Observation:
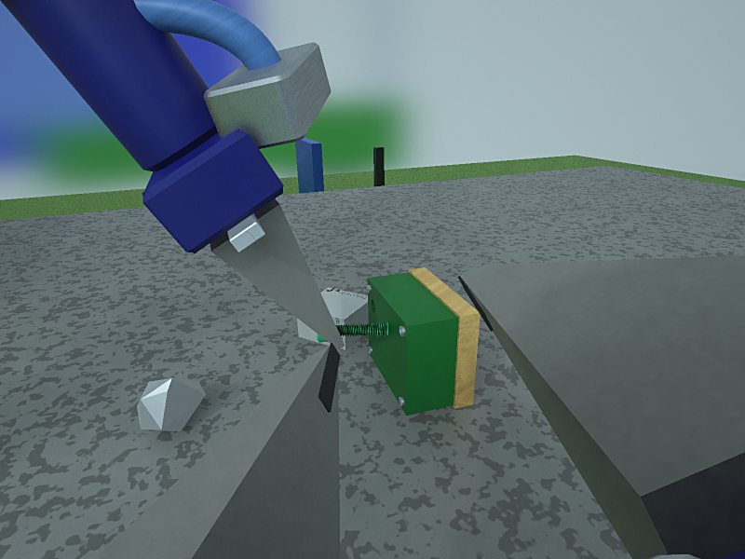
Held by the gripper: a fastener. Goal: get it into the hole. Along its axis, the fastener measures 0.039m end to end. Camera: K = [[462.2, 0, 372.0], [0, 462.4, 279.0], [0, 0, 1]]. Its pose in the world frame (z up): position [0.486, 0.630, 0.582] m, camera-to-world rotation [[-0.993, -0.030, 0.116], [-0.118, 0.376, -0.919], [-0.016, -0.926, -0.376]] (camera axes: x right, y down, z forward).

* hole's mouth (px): (373, 305)
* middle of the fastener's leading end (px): (387, 329)
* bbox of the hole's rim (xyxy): [371, 299, 375, 312]
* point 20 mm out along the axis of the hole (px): (341, 310)
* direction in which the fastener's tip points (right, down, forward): [1.00, -0.02, 0.05]
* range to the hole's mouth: 28.7 cm
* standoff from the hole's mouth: 1.1 mm
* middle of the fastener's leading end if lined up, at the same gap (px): (371, 306)
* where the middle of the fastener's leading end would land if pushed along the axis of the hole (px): (389, 329)

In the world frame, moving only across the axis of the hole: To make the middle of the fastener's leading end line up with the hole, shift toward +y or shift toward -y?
-y

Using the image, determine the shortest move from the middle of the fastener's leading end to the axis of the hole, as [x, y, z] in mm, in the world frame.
[12.8, -28.3, 0.5]

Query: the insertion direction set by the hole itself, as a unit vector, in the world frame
[-0.91, -0.41, 0.00]

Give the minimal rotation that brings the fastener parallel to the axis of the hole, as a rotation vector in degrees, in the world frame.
[0, 1, 14]

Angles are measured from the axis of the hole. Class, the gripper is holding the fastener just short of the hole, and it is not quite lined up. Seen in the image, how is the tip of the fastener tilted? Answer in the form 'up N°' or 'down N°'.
down 8°

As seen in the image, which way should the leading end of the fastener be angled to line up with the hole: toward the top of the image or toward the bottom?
top

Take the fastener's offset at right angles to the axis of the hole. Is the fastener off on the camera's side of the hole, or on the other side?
the camera's side
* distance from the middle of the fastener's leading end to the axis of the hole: 31.0 mm
